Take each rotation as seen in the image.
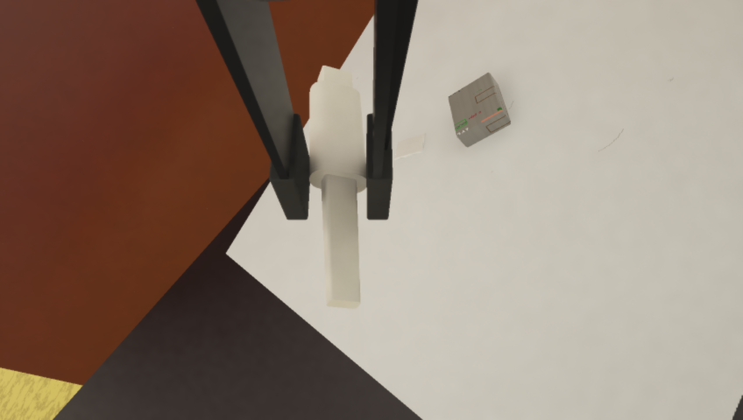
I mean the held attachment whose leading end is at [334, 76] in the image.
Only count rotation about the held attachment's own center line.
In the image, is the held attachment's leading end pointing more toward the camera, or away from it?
away

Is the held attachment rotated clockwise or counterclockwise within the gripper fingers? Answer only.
clockwise
